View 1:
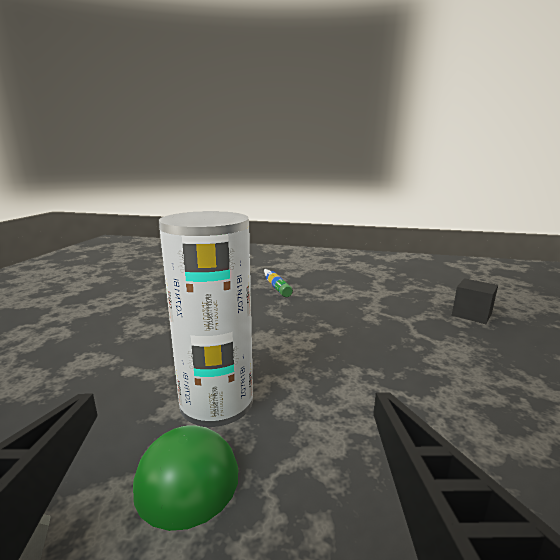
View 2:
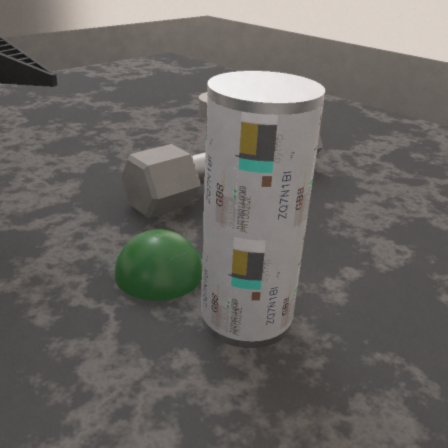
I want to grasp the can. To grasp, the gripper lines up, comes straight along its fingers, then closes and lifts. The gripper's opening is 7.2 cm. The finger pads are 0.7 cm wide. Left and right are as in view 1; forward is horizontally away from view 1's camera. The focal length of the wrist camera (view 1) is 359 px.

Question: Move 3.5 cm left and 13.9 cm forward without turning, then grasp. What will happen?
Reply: It's held firmly, and lifts cleanly.

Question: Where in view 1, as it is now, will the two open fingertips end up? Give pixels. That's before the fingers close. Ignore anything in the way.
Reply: [147, 254] and [263, 255]

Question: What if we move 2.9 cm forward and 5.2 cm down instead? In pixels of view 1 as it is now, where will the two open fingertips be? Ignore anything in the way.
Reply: [154, 466] and [343, 465]

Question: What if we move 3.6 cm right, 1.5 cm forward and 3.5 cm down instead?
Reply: [244, 462] and [462, 461]

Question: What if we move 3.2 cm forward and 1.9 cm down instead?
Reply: [147, 389] and [347, 388]

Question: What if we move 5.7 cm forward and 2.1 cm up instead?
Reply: [157, 261] and [343, 261]

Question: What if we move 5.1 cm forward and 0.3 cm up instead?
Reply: [157, 311] and [343, 311]

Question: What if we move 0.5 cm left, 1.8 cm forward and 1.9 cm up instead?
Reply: [95, 307] and [347, 307]

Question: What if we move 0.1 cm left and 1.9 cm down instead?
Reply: [103, 462] and [363, 460]
